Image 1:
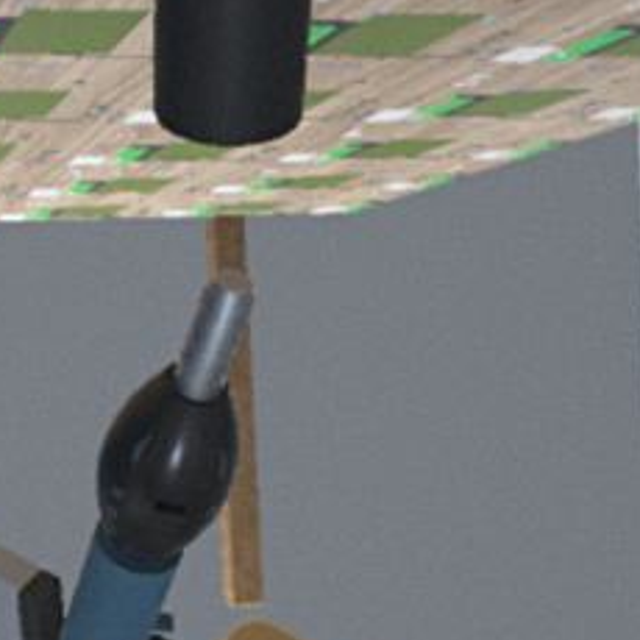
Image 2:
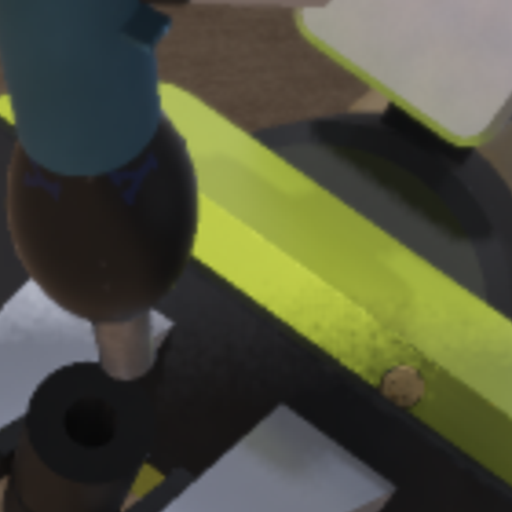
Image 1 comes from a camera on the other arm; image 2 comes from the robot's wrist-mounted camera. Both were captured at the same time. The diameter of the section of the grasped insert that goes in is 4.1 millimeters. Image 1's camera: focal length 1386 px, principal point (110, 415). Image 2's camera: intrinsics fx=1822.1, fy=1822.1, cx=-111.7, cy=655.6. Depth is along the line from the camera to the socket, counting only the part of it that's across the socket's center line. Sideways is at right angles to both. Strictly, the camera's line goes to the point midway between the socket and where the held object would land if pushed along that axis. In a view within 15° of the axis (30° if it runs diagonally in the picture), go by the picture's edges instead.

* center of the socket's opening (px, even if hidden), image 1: (228, 111)
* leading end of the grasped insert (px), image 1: (234, 281)
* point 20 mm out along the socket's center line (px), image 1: (218, 344)
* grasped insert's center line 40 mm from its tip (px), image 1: (113, 610)
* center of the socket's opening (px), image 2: (91, 422)
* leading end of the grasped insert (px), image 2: (128, 361)
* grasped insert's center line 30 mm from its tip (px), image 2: (87, 110)
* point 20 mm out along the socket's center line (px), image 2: (129, 320)
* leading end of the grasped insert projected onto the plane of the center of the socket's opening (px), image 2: (101, 429)
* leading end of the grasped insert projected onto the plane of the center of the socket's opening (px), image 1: (242, 111)
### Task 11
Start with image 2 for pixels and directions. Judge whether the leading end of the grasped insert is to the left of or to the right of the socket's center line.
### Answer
right
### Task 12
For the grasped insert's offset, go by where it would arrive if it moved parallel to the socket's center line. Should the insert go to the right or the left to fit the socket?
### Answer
It should go to the left.
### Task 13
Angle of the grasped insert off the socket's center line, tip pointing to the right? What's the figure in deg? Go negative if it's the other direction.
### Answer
14
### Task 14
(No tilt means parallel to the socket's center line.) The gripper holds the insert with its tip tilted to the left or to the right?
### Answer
The tip is tilted to the right.
